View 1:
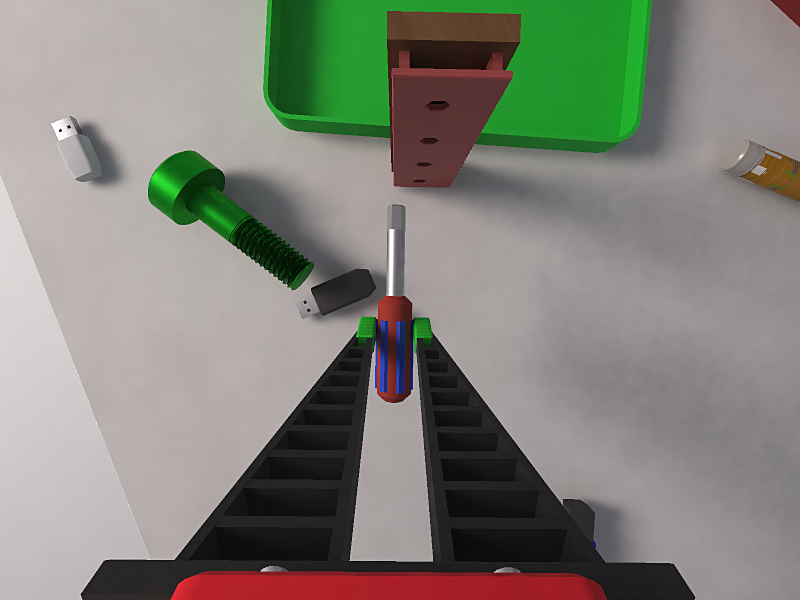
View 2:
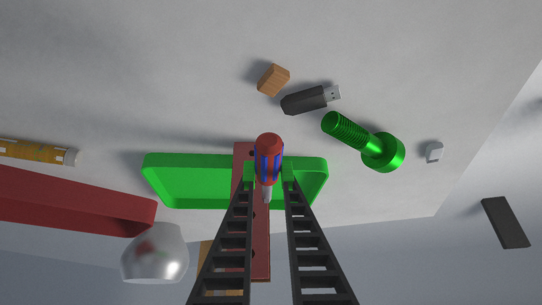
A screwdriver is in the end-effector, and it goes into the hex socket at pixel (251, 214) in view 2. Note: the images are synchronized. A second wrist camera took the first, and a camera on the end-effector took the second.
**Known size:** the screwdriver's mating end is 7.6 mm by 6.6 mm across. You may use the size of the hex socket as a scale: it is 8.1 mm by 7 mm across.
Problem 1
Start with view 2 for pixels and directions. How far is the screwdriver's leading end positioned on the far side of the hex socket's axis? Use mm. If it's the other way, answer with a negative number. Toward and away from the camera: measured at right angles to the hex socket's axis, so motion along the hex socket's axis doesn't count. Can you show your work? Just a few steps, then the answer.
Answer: View 2: tip at [266, 199], hex socket at [251, 214]
View 1: tip at [396, 206], hex socket at [429, 141]
Let g be the gap along the axis, d the offset away from view 2's camera, and s the offset to the right in view 2
s ≈ 13.0 mm
In view 2 it looks 10.4 mm out along the axis: 0.32 g + 0.94 d - 0.08 s = 10.4
In view 1 it looks 24.9 mm out along the axis: 0.94 g + 0.33 d - 0.02 s = 24.9
Solving: g = 25.5 mm, d = 3.5 mm
=> 3.5
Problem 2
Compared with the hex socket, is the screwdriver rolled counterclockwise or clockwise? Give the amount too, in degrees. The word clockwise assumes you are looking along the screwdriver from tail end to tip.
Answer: Can't tell exactly from this view: probably between 20 degrees clockwise and 8 degrees counterclockwise. I'd look again from closer, or from another side.
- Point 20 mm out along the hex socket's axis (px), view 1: [428, 191]
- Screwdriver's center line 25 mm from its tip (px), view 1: [395, 266]
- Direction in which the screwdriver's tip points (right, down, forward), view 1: [0.01, -1.00, -0.05]
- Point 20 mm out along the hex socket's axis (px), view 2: [250, 206]
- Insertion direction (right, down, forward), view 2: [-0.03, 0.53, 0.84]
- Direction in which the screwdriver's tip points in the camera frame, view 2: [-0.03, 0.53, 0.84]
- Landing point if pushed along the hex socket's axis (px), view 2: [266, 210]
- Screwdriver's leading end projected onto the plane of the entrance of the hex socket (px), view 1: [397, 144]
